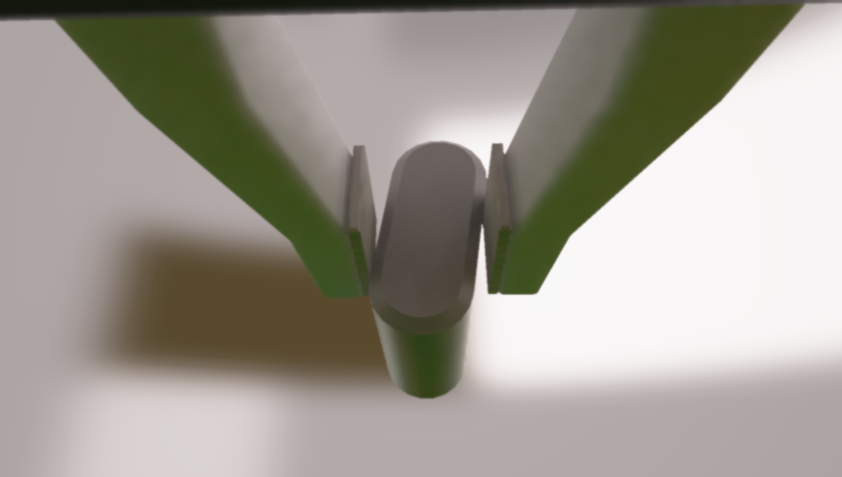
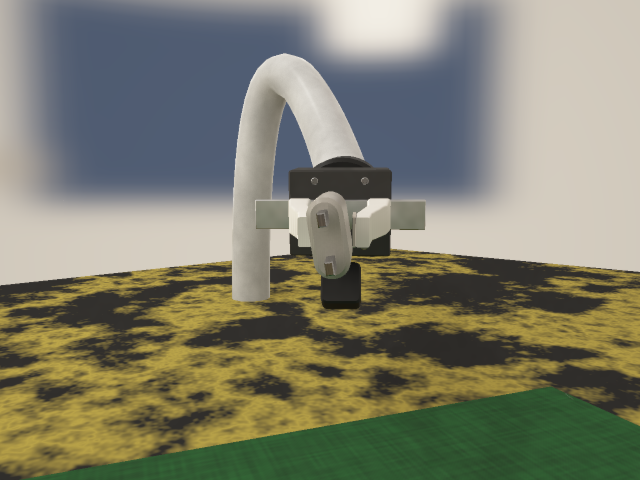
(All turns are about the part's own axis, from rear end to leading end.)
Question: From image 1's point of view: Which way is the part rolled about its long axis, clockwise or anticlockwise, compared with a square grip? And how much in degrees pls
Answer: clockwise, 9°
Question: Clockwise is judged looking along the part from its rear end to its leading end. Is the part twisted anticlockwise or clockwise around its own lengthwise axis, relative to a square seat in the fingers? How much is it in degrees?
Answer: clockwise, 9°
